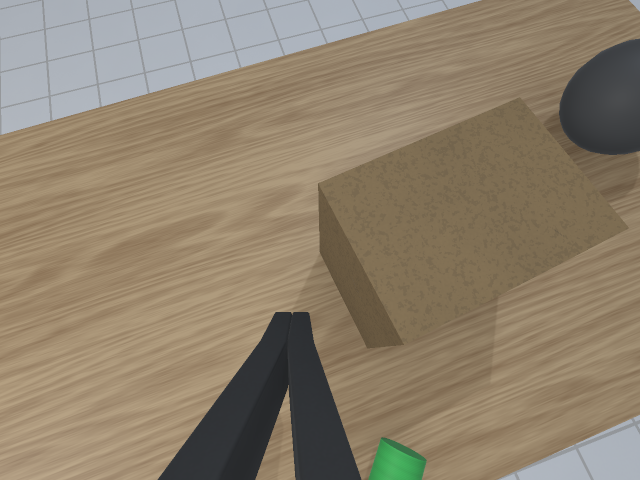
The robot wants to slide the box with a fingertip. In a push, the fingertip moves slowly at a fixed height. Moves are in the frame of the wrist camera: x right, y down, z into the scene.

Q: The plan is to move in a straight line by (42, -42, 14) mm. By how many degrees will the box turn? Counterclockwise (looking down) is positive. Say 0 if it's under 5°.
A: -17

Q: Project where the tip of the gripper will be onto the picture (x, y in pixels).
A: (405, 214)

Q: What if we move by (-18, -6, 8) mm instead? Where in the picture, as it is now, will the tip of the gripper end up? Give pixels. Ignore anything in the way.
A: (243, 310)
